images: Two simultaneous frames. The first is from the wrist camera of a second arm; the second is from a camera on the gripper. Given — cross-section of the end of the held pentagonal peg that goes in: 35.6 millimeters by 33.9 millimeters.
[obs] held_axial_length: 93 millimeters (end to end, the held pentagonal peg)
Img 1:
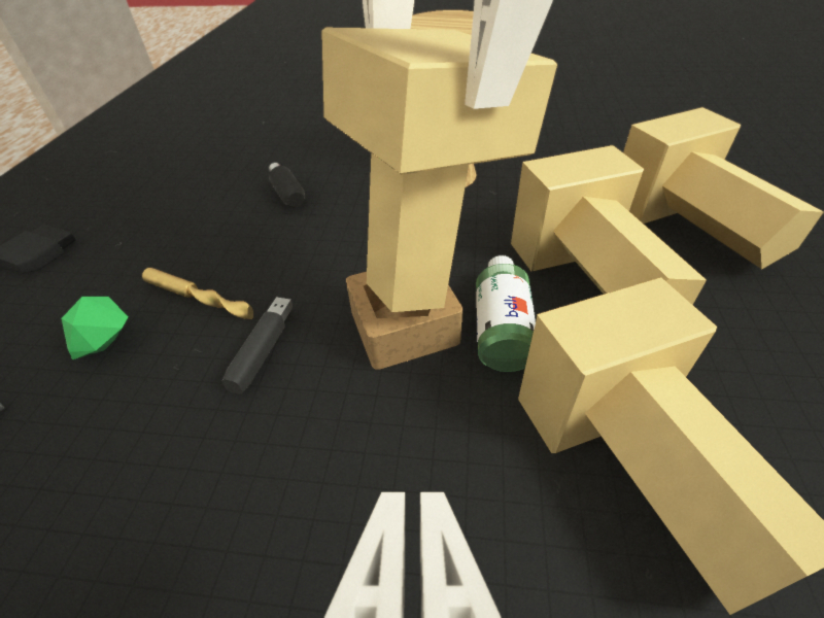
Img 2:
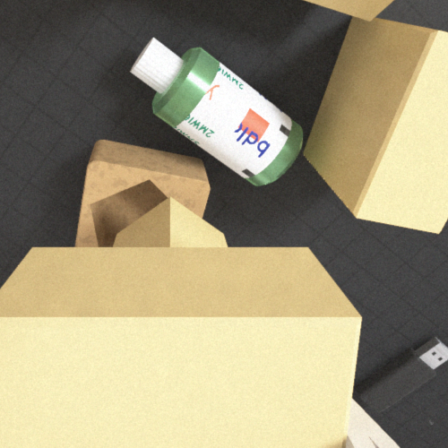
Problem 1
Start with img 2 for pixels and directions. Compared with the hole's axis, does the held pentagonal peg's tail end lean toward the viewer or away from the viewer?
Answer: toward
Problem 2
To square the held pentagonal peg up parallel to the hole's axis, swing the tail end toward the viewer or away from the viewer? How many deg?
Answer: 10 degrees away
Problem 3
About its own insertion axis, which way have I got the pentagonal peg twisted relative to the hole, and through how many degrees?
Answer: Counterclockwise, through 12 degrees.
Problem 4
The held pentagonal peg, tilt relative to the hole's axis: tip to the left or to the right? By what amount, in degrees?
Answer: 2 degrees right
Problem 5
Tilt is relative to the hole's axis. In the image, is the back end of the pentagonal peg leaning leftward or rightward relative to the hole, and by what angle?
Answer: Leftward, 2°
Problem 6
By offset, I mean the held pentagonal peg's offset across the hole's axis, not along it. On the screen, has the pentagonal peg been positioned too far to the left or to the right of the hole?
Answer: It has been positioned too far to the right.
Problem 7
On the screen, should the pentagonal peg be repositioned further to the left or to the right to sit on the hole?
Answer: It should be repositioned further to the left.
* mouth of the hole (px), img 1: [401, 292]
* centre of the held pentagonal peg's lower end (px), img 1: [409, 288]
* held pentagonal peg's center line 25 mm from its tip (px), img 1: [415, 237]
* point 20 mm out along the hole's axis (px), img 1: [399, 259]
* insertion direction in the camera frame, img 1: [0.04, 0.70, 0.71]
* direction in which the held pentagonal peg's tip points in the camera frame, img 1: [-0.09, 0.78, 0.62]
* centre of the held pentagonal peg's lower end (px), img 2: [170, 250]
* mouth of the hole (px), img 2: [139, 228]
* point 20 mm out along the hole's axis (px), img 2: [137, 258]
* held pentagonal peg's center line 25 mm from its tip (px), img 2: [170, 282]
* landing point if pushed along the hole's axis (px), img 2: [169, 232]
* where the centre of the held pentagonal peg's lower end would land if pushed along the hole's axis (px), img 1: [410, 308]
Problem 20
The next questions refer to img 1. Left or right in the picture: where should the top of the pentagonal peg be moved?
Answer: Left
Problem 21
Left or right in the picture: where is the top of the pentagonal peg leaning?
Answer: Right
